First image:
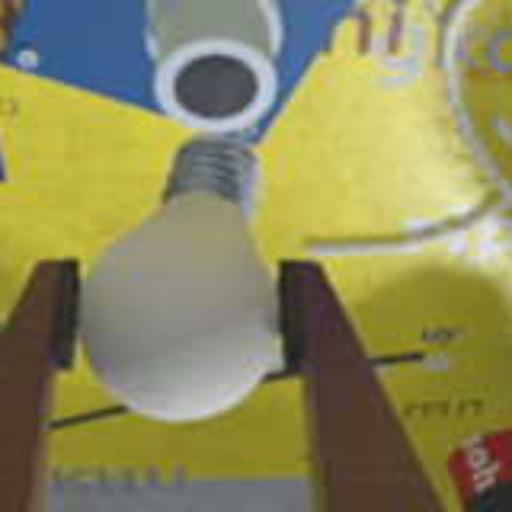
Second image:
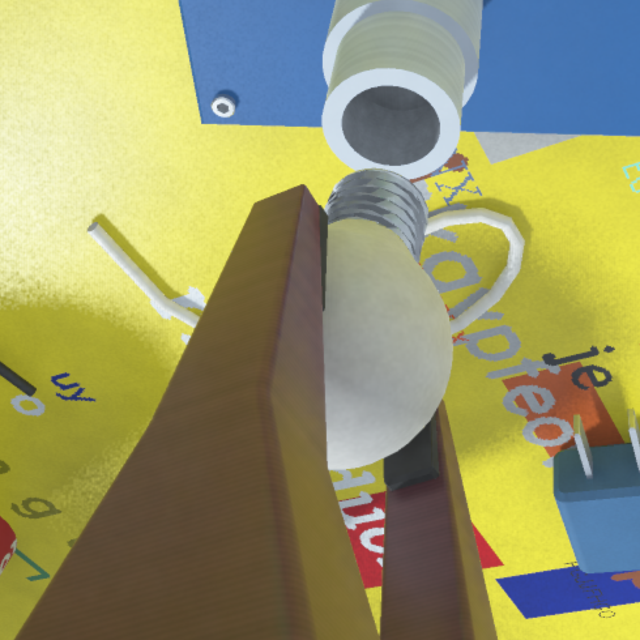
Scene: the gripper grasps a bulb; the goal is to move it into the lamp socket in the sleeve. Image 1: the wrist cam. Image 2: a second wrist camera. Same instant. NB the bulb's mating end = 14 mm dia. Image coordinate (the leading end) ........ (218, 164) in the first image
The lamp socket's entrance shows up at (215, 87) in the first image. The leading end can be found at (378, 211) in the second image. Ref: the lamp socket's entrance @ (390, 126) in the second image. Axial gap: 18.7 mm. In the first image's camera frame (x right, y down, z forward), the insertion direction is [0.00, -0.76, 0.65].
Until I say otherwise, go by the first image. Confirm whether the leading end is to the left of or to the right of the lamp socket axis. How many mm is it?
0.0 mm

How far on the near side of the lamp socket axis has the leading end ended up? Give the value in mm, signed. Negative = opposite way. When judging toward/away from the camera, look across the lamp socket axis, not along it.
0.1

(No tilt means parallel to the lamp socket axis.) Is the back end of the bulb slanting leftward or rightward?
It slants leftward.

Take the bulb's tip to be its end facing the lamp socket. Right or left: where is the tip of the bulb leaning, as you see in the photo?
right

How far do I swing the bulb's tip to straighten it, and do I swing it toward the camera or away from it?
2°, toward the camera

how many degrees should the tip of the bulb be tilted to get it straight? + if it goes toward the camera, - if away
+2°
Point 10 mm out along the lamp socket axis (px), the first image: (217, 127)
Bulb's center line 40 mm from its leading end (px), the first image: (163, 377)
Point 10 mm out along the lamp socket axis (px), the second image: (384, 170)
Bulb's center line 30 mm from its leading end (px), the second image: (333, 346)
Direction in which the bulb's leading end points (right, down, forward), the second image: [0.17, -0.56, 0.81]
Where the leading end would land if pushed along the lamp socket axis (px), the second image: (391, 126)
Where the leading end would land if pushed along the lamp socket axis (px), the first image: (215, 87)
